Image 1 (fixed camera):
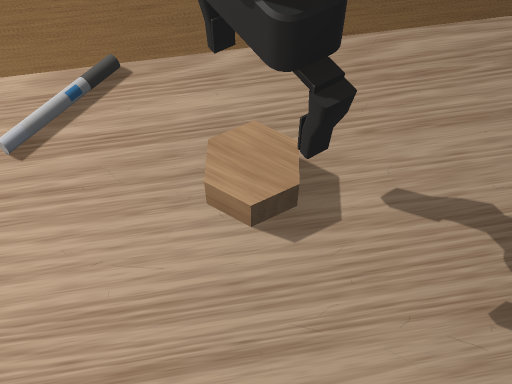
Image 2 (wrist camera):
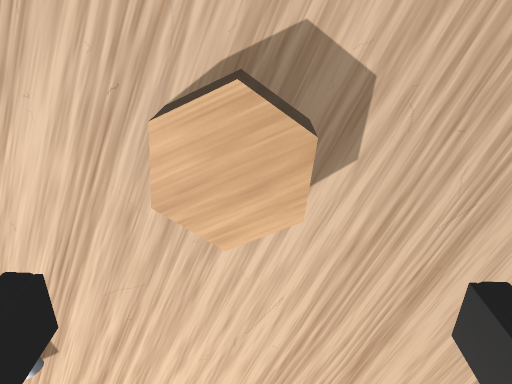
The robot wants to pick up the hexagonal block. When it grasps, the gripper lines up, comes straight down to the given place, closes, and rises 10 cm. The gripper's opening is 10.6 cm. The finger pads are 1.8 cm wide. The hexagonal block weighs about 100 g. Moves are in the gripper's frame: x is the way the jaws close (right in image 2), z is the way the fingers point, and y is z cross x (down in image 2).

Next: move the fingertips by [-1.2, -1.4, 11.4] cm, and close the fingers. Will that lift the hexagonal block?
Yes

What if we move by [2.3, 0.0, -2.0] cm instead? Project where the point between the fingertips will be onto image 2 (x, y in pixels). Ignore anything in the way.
[363, 374]

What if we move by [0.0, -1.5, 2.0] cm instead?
[256, 217]
